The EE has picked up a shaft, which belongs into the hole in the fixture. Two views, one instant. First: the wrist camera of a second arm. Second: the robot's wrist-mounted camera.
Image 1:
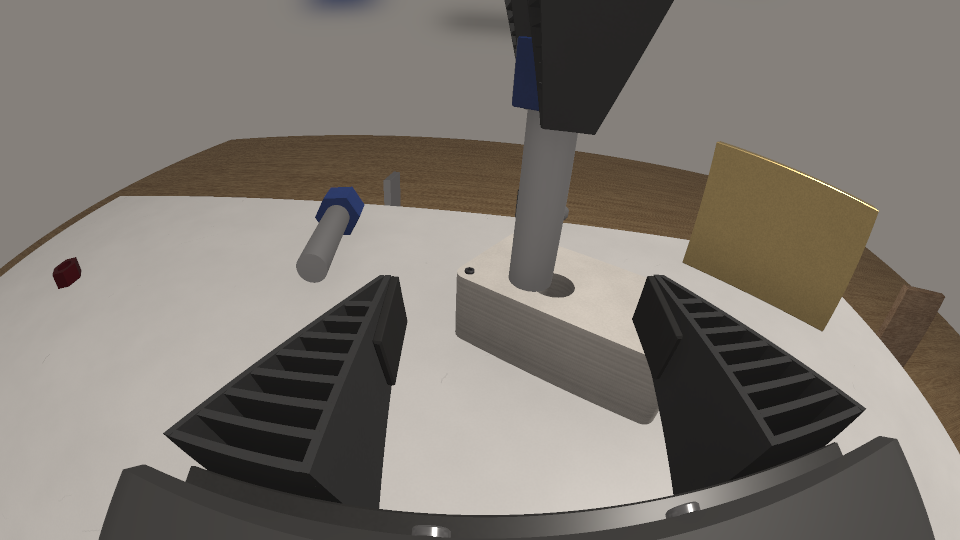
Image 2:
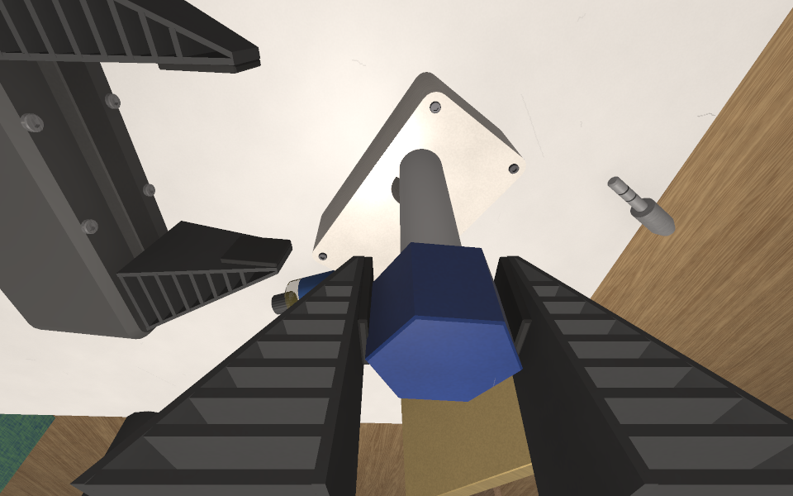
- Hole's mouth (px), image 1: [552, 284]
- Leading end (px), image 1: [530, 278]
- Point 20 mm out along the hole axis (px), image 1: [560, 242]
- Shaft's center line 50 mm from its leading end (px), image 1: [547, 163]
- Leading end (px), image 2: [420, 169]
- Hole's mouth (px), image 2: [412, 188]
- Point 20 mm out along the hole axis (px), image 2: [416, 213]
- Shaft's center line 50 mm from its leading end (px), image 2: [429, 240]
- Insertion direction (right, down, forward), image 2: [-0.04, -0.62, 0.78]
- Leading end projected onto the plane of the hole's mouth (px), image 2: [420, 169]
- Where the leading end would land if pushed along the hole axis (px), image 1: [529, 279]
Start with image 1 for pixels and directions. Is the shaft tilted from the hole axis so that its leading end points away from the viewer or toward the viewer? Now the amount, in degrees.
Away, 2°
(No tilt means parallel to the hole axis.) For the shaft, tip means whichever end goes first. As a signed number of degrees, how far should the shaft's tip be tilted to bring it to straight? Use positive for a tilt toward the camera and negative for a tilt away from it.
+2°
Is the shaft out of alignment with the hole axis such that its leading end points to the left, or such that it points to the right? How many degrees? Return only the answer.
0°
